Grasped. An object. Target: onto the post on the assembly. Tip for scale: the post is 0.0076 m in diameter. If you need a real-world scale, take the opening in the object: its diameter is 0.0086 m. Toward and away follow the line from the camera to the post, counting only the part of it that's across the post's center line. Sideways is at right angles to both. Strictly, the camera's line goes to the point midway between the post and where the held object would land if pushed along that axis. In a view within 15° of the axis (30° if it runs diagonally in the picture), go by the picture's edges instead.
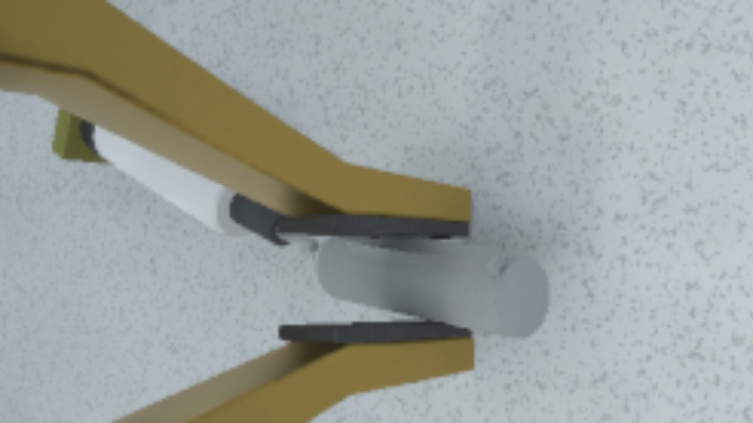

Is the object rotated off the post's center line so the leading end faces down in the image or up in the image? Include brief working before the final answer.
Leading end at [342, 265]
30 mm back along its center line: [450, 285]
If it were straight, that would be at [452, 323]
The difference has a component of 32.7 px up in the image
At about 6.09 px/mm, that's 32.7 / 6.09 = 5.4 mm
Its tail end leans asin(5.4 / 30) = 10° that way, so its leading end points down in the image
Final answer: down
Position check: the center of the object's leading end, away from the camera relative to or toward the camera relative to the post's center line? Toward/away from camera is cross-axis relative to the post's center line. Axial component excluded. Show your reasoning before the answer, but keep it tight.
Leading end at [342, 265], post at [314, 246]
Gap along the axis ≈ 11.1 mm
Pushed straight on, it lands at [308, 246]
Its miss has a component of 6.1 px toward the camera
Scale that way ≈ 3.87 px/mm
Offset = 6.1 / 3.87 = 1.6 mm
Final answer: toward
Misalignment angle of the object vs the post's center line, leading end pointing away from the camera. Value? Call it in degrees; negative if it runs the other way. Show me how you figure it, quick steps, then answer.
Leading end at [342, 265]
30 mm back along its center line: [450, 285]
If it were straight, that would be at [452, 323]
The difference has a component of 14.9 px toward the camera
At about 3.93 px/mm, that's 14.9 / 3.93 = 3.8 mm
Its tail end leans asin(3.8 / 30) = 7° that way, so its leading end points away from the camera
Final answer: 7
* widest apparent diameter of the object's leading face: 68 px
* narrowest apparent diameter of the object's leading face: 52 px
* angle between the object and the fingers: 87°
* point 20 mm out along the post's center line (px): [379, 281]
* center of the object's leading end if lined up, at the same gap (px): [349, 265]
